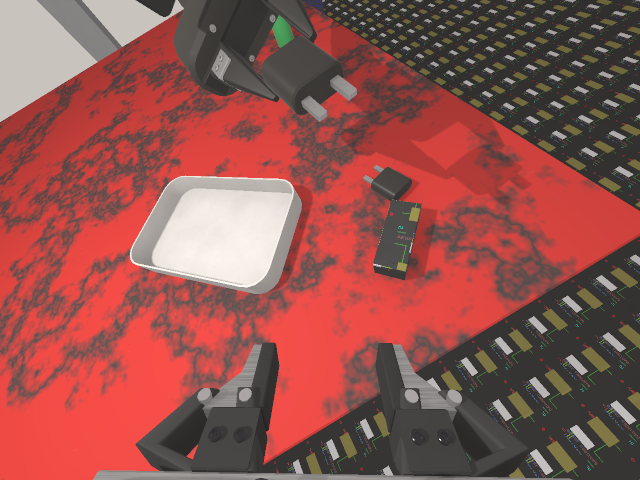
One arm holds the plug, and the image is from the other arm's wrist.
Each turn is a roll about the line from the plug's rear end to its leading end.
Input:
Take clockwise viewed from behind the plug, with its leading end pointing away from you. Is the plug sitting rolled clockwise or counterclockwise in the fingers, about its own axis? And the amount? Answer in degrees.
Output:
29° counterclockwise
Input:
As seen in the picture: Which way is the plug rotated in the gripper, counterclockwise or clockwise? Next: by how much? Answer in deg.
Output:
29° clockwise
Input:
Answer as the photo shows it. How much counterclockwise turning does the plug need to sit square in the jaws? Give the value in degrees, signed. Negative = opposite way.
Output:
29
